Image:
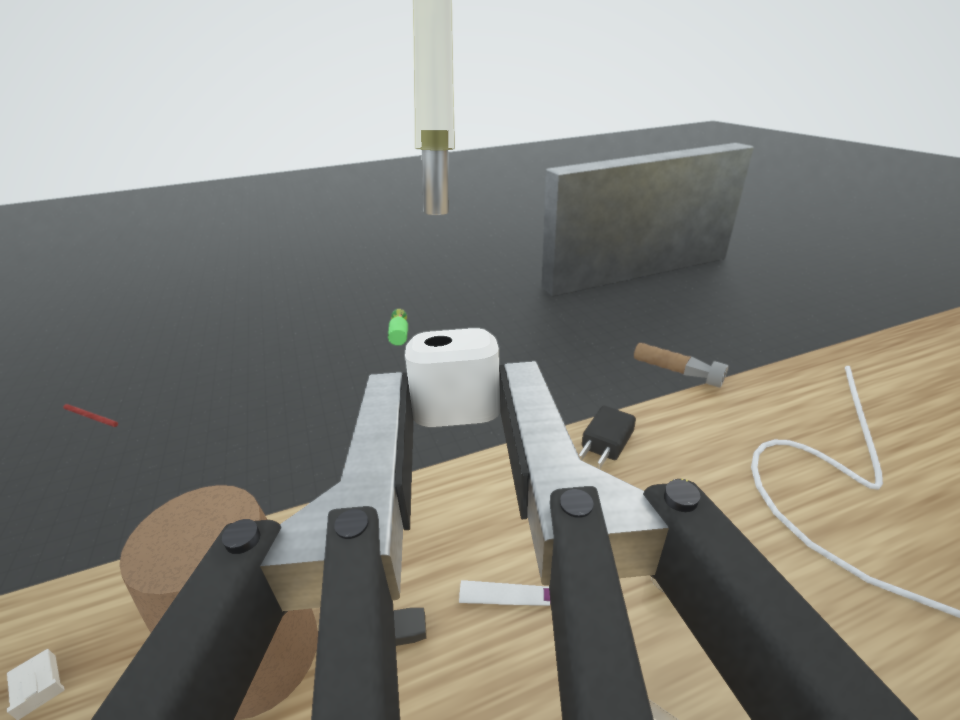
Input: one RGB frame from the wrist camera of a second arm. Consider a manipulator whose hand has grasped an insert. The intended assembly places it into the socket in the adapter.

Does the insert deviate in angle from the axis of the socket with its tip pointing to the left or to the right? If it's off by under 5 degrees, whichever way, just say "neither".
neither
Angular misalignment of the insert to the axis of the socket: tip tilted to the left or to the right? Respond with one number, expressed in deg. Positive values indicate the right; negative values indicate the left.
-4
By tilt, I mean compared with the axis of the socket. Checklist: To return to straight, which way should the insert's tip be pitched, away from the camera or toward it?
The tip should be pitched 2° toward the camera.
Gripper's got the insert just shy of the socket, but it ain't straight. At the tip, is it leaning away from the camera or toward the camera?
Away
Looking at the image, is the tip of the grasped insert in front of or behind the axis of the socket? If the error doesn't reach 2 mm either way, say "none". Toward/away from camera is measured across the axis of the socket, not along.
behind
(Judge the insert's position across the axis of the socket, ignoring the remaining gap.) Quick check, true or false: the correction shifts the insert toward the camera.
True
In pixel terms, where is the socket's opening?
[438, 341]
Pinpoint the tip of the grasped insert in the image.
[436, 212]
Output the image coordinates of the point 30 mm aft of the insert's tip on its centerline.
[432, 21]
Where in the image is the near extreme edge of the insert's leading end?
[436, 215]
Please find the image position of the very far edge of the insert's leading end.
[435, 210]
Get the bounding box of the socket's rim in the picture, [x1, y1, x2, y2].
[424, 335, 451, 346]
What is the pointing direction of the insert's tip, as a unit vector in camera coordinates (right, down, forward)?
[-0.01, 0.89, 0.46]
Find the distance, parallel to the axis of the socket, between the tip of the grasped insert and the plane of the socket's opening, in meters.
0.025 m
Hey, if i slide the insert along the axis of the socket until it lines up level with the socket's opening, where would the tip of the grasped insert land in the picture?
[446, 333]
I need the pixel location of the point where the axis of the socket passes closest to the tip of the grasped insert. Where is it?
[426, 216]
